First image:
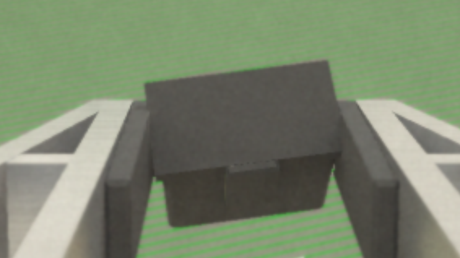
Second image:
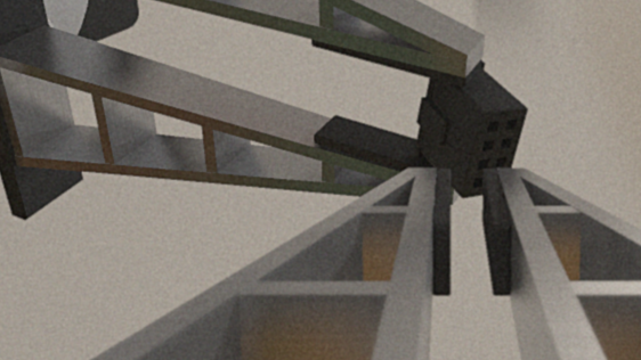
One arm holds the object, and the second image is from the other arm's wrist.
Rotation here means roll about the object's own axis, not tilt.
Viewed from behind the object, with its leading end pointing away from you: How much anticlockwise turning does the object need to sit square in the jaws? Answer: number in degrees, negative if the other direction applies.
-8
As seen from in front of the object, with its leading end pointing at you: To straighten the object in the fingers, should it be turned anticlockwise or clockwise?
anticlockwise
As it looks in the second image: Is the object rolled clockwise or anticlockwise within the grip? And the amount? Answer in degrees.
8° clockwise
